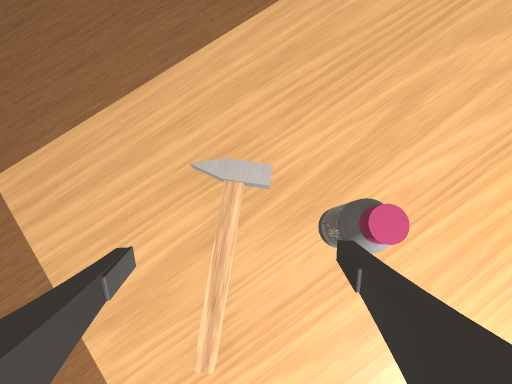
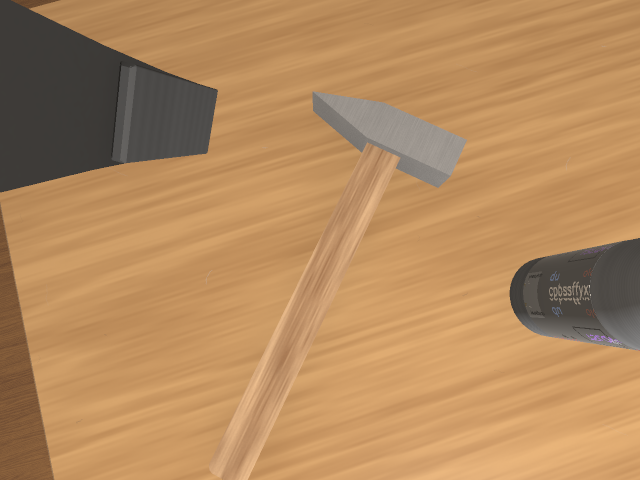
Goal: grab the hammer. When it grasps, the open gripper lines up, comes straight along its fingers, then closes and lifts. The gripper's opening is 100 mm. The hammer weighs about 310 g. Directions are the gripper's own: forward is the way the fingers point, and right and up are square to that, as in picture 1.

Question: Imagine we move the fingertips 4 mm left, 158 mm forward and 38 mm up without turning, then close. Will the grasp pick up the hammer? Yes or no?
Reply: No

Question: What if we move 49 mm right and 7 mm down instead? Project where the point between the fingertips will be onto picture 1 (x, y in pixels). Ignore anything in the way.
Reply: [333, 261]

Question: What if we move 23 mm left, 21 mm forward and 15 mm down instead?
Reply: [200, 258]

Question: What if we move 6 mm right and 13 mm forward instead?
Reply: [249, 240]

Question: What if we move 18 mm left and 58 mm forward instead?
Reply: [216, 212]

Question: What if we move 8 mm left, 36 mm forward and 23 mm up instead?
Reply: [224, 189]

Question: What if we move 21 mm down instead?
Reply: [237, 289]

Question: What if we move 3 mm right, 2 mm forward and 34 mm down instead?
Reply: [245, 307]

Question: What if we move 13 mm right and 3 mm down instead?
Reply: [261, 258]
